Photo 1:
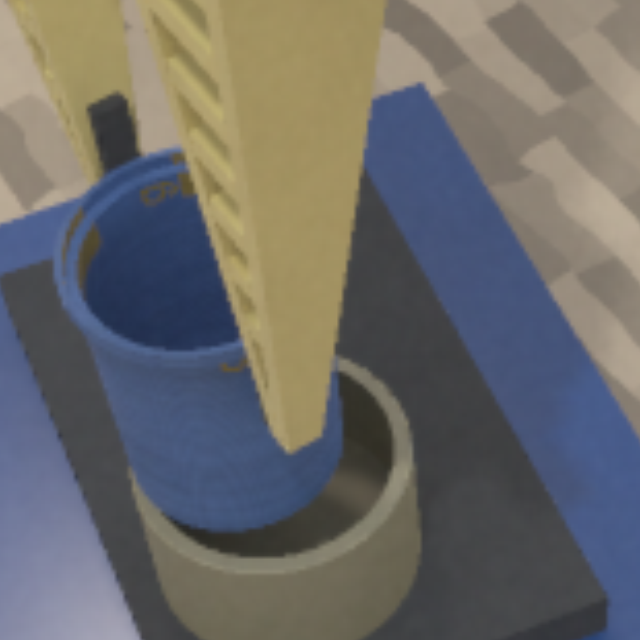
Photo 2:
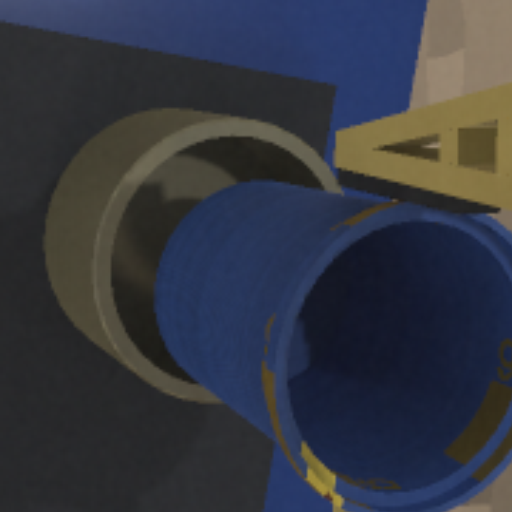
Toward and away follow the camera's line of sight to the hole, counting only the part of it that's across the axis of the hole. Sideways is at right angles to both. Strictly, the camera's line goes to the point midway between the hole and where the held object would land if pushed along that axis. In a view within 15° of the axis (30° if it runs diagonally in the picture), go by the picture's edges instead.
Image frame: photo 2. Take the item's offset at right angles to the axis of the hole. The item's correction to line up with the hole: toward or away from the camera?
Toward
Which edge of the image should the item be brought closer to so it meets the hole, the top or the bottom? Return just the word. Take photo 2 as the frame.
top
